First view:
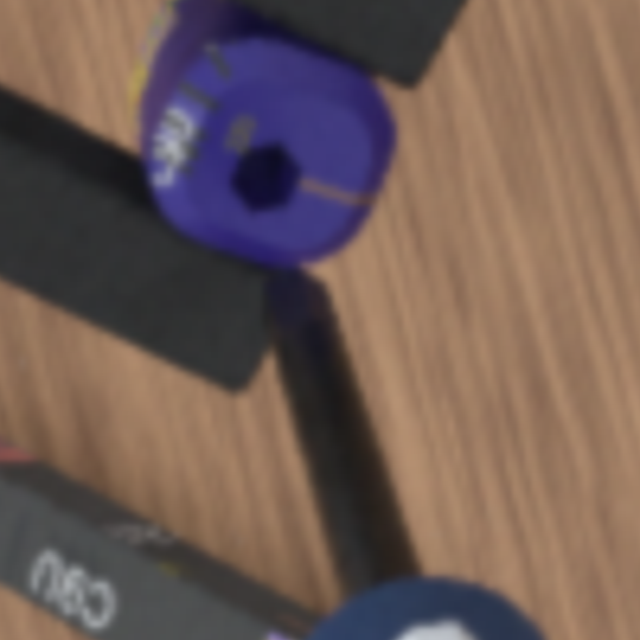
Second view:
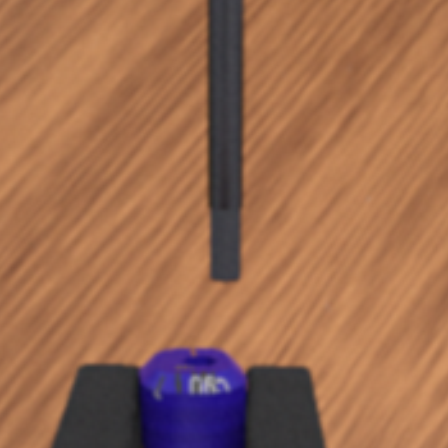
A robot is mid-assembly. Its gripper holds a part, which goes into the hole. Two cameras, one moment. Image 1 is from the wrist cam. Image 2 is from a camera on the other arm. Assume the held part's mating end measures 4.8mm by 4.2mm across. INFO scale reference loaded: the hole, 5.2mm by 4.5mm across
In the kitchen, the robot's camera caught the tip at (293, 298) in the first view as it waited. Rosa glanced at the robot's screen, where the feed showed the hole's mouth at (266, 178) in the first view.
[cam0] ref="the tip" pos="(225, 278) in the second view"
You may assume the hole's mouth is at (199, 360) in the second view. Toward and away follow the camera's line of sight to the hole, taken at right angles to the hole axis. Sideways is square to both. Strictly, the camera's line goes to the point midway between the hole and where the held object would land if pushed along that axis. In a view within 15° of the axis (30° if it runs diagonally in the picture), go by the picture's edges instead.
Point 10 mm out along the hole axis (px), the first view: (286, 231)
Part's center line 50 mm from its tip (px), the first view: (397, 637)
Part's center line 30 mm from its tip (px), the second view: (225, 55)
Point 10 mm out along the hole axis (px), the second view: (199, 289)
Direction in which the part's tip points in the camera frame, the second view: [0.00, 0.97, 0.24]
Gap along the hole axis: 10.9 mm
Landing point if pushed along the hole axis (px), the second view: (225, 355)
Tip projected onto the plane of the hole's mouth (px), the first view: (270, 238)

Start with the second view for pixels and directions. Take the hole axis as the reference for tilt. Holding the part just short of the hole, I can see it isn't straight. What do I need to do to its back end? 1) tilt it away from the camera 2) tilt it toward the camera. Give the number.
1

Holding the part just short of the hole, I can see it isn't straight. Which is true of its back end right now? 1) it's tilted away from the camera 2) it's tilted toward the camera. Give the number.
2

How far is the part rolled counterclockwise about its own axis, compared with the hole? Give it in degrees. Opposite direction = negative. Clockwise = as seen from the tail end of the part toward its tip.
+20

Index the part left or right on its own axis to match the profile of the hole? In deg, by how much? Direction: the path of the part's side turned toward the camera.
Left, 20°

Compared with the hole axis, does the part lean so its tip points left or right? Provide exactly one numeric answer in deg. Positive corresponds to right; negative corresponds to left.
0

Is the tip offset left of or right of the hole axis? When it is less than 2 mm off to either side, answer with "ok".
Right

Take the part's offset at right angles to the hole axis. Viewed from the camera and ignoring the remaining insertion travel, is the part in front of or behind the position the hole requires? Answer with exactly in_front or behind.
behind

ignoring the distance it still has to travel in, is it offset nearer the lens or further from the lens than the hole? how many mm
further from the lens, 2.4 mm
